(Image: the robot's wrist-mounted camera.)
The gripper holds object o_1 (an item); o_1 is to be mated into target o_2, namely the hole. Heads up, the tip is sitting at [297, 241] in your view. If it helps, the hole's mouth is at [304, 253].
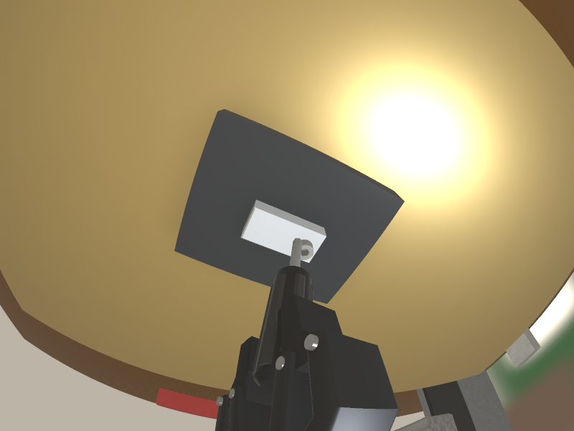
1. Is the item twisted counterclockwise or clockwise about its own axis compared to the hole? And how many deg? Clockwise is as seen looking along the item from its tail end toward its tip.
Can't tell exactly from this view: probably between 32° clockwise and 3° counterclockwise. I'd look again from closer, or from another side.
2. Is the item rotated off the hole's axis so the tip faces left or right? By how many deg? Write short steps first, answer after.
Tip at [297, 241]
50 mm back along its center line: [292, 286]
If it were straight, that would be at [302, 291]
The difference has a component of 9.3 px left
At about 1.8 px/mm, that's 9.3 / 1.8 = 5.2 mm
Its tail end leans asin(5.2 / 50) = 6° that way, so its tip points right
Answer: Right, 6°
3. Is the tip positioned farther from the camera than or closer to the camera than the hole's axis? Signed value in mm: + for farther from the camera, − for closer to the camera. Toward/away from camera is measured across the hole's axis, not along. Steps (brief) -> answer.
Tip at [297, 241], hole at [304, 253]
Gap along the axis ≈ 8.6 mm
Pushed straight in, it lands at [296, 234]
Its miss has a component of 18.9 px closer to the camera
Scale that way ≈ 1.06 px/mm
Offset = 18.9 / 1.06 = 17.8 mm
Answer: -17.8
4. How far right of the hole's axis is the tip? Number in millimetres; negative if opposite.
-4.1
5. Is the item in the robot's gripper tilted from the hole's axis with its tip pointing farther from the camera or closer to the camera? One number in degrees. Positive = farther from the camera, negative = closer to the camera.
+5
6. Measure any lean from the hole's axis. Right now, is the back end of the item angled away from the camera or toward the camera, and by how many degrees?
Toward the camera, 5 degrees
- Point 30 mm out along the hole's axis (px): [307, 278]
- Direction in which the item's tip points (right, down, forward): [0.09, -0.41, 0.91]
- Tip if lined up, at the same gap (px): [305, 259]
